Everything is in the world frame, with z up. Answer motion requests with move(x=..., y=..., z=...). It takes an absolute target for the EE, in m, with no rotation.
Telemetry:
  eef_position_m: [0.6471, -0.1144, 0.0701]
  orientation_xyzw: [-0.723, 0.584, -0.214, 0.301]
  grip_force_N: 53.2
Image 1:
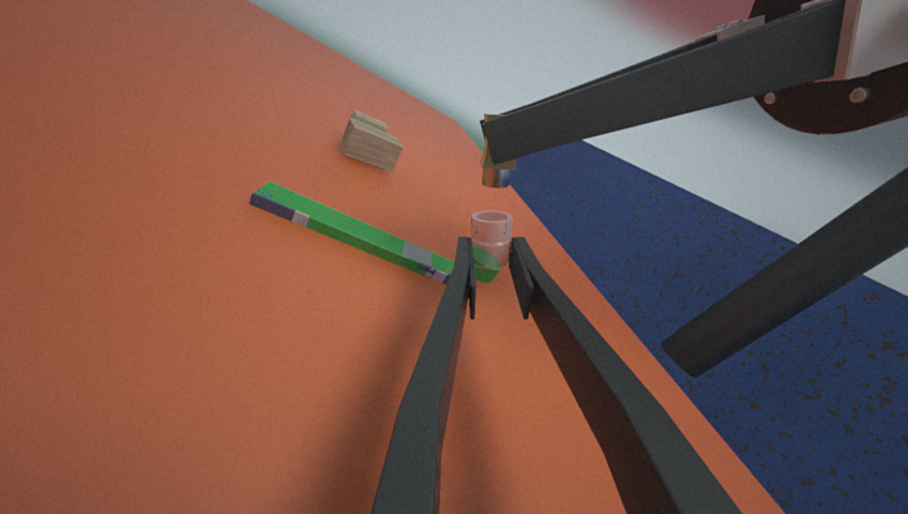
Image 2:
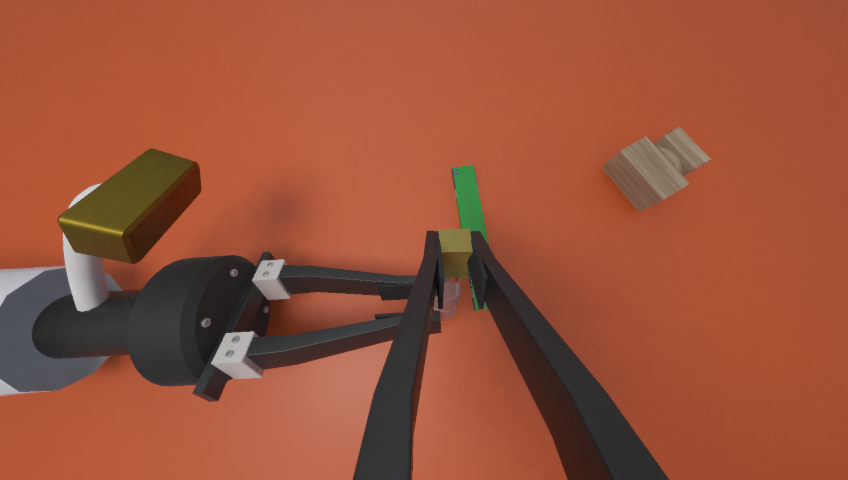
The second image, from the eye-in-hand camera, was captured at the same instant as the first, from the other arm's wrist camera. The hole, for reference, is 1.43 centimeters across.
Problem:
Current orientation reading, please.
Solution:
[-0.723, 0.584, -0.214, 0.301]
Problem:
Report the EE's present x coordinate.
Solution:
0.6471
